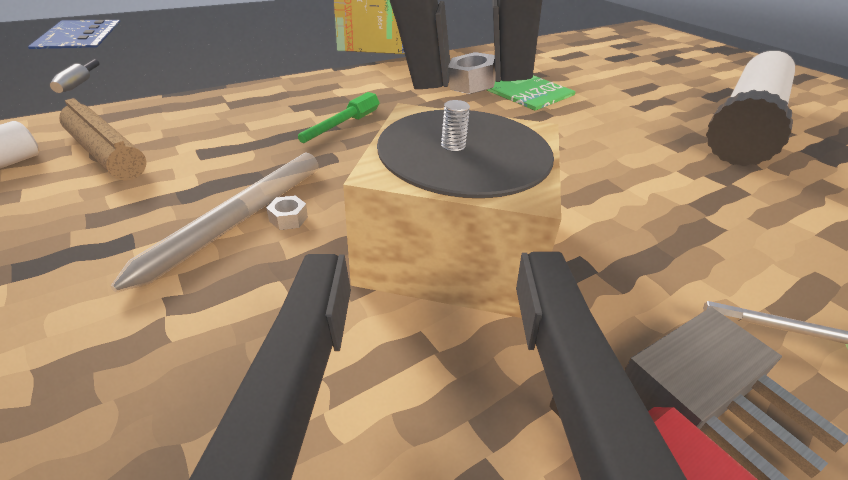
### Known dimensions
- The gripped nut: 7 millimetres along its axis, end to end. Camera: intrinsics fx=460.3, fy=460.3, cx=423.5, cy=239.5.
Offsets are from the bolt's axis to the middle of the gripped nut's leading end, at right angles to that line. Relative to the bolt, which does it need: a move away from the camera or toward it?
toward
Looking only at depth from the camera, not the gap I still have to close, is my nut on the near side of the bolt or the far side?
It's on the far side.
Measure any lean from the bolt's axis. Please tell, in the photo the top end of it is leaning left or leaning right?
left
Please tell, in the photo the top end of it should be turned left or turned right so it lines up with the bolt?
right
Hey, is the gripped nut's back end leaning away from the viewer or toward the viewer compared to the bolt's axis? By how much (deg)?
1.9 deg toward
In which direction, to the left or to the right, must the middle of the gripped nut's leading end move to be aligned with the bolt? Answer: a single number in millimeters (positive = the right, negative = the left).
-4.1
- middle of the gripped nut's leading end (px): [473, 84]
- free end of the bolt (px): [457, 104]
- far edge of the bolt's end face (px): [457, 99]
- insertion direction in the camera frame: [-0.05, 0.78, 0.63]
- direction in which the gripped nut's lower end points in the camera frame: [0.14, 0.76, 0.63]
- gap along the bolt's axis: 5.7 mm
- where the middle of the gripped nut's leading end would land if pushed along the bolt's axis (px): [471, 102]
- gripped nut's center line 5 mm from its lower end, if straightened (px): [475, 67]
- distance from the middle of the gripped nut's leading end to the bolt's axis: 4.9 mm
